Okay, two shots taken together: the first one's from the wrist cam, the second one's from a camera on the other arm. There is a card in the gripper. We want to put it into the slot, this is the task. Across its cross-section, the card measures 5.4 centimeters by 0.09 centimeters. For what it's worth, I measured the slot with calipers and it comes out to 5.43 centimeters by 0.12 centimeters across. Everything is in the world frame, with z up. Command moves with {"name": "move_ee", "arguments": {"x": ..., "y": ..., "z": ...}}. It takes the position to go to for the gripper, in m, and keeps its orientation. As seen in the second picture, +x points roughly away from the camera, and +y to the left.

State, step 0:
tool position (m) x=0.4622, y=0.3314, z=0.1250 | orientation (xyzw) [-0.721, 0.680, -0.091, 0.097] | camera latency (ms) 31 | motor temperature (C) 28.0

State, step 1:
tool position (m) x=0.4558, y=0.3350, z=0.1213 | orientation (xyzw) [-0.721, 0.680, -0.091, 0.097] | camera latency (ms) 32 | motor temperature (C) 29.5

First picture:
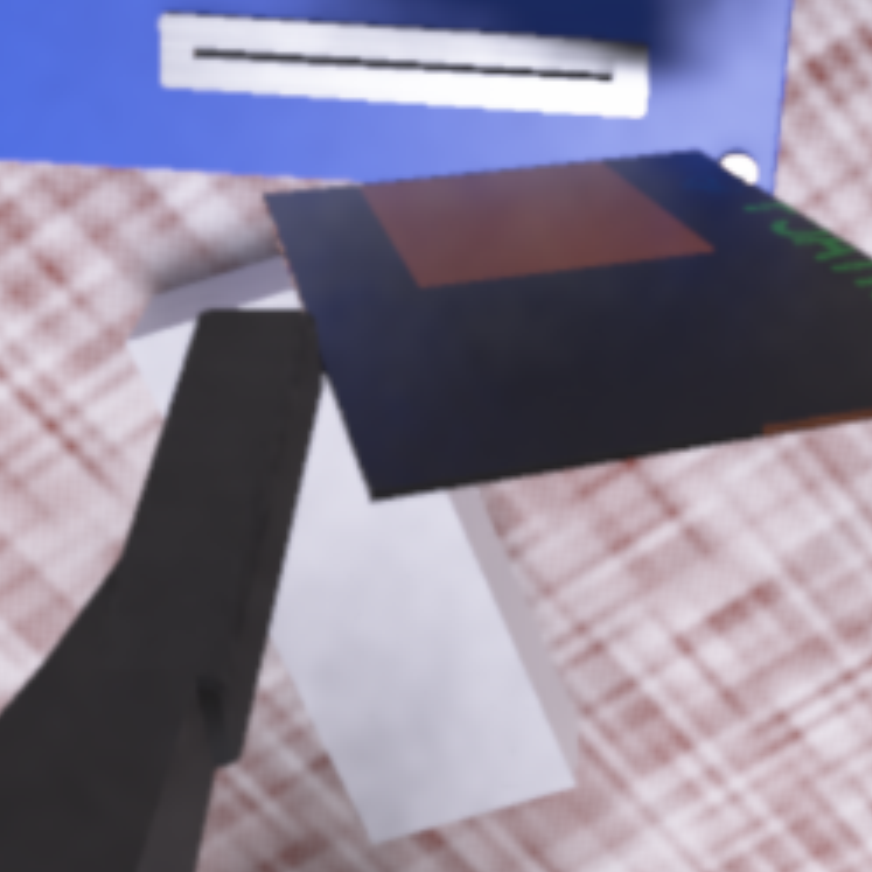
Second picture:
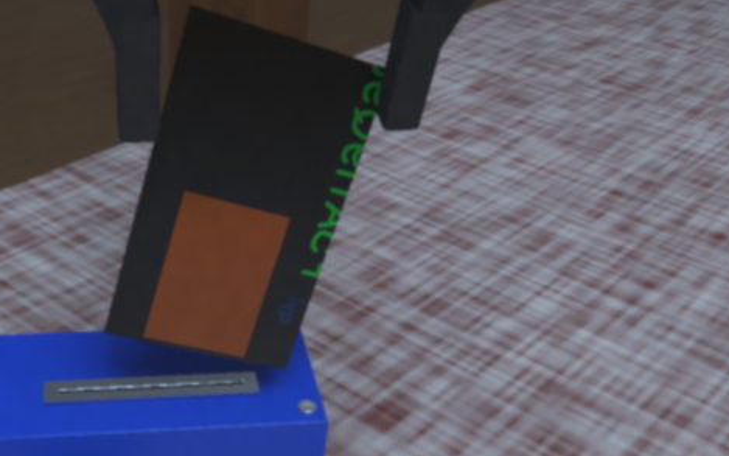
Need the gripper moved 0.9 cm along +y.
{"name": "move_ee", "arguments": {"x": 0.4558, "y": 0.3440, "z": 0.1213}}
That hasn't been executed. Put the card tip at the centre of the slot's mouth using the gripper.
{"name": "move_ee", "arguments": {"x": 0.4623, "y": 0.3479, "z": 0.1045}}
